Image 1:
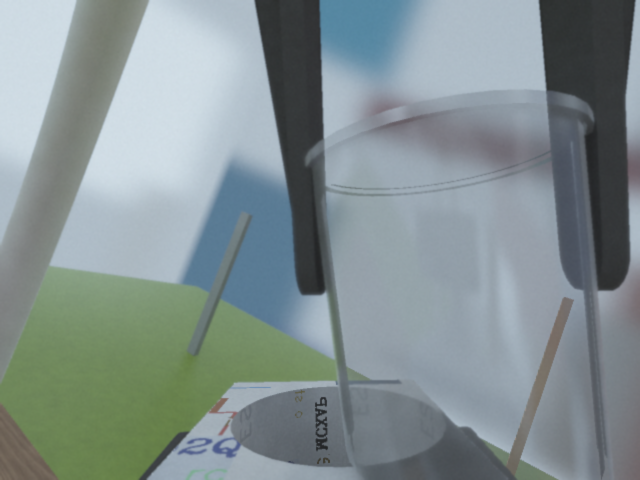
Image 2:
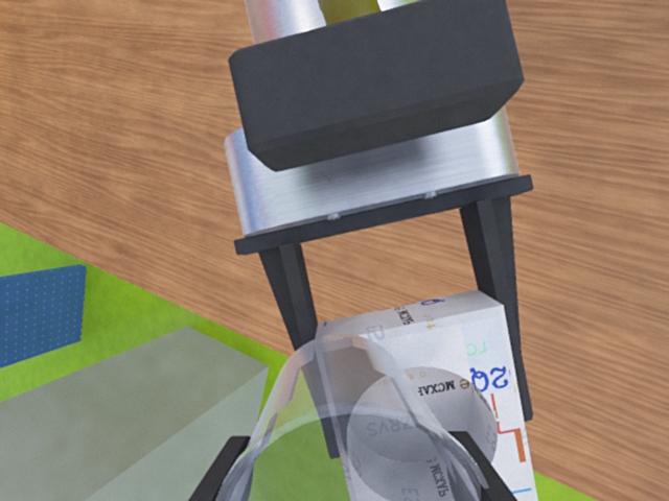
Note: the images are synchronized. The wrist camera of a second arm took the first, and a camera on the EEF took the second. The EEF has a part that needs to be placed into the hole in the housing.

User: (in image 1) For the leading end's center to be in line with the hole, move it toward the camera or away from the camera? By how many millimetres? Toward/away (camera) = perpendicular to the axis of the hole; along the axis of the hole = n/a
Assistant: away, 16.3 mm

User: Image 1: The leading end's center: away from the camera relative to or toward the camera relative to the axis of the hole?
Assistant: toward

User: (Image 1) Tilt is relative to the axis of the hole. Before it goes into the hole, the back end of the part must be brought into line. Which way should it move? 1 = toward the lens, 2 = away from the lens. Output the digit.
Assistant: 2

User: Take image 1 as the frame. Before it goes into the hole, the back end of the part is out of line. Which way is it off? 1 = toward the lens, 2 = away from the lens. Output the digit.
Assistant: 1

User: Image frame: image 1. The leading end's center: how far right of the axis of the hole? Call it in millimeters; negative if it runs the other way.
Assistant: 27.9

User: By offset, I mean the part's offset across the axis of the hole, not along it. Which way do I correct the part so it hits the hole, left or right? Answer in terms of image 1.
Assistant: left

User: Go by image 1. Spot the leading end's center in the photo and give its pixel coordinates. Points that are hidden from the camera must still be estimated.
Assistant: (463, 442)

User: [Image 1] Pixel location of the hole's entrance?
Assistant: (336, 415)

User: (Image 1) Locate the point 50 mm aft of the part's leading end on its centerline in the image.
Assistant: (436, 198)

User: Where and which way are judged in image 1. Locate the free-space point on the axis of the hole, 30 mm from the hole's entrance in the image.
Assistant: (333, 298)

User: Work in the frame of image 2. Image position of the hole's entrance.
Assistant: (421, 438)

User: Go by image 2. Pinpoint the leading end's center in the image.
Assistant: (341, 399)

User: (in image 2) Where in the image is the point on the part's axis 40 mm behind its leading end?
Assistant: (348, 478)

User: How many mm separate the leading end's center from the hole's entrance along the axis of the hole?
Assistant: 1.6 mm

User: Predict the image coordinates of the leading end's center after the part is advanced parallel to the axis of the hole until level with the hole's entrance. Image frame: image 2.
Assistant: (341, 397)

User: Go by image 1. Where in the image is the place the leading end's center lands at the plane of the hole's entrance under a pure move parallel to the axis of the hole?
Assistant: (463, 450)

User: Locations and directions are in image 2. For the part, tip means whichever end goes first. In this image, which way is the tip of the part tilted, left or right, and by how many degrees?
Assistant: Left, 3.1 degrees
